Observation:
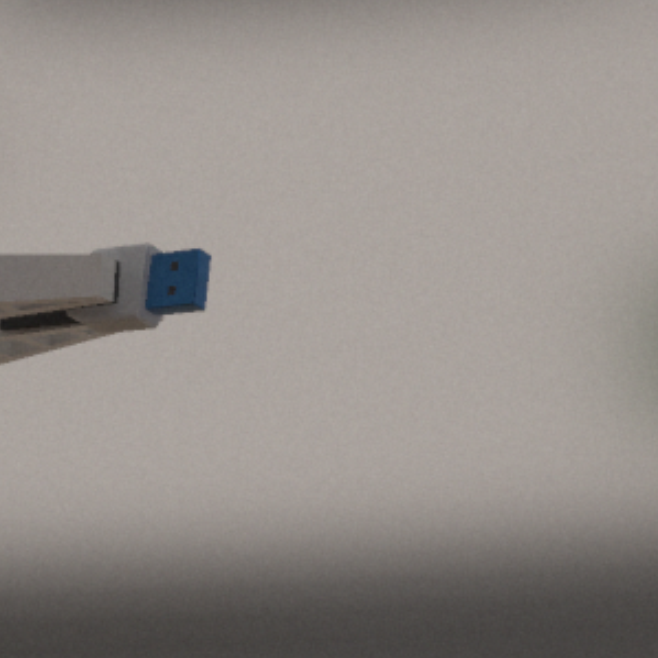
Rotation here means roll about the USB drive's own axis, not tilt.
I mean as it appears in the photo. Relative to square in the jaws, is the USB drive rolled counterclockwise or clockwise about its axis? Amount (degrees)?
Clockwise, 7°
